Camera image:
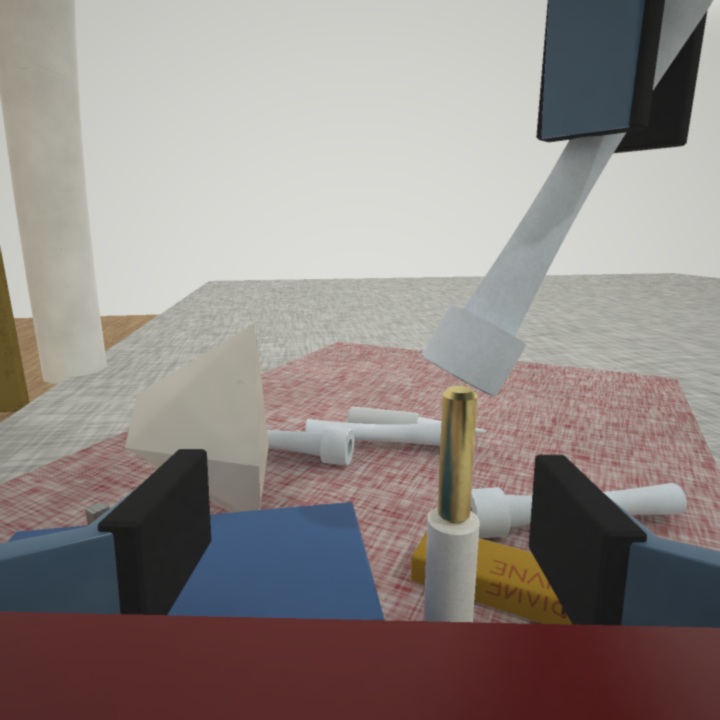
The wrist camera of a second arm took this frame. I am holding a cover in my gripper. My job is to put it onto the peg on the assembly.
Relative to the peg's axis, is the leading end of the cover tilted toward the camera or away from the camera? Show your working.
If it were straight, the cover would be seen about 73° from end-on
It's seen about 87° from end-on
Its top leans 87 - 73 = 14° away from the camera, so its leading end points toward the camera
Answer: Toward
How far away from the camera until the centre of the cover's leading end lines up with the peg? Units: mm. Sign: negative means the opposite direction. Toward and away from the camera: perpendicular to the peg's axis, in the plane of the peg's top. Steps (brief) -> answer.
Leading end at (457, 376), peg at (460, 389)
Gap along the axis ≈ 4.4 mm
Pushed straight on, it lands at (456, 395)
Its miss has a component of 6.4 px toward the camera
Scale that way ≈ 1.46 px/mm
Offset = 6.4 / 1.46 = 4.4 mm
Answer: 4.4
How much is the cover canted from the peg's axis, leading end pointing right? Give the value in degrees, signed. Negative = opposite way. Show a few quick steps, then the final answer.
Leading end at (457, 376)
50 mm back along its center line: (584, 158)
If it were straight, that would be at (471, 116)
The difference has a component of 122.5 px right
At about 5.47 px/mm, that's 122.5 / 5.47 = 22.4 mm
Its top leans asin(22.4 / 50) = 27° that way, so its leading end points left
Answer: -27
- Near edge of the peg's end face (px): (460, 393)
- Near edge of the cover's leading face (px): (461, 380)
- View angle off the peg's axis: 72 degrees
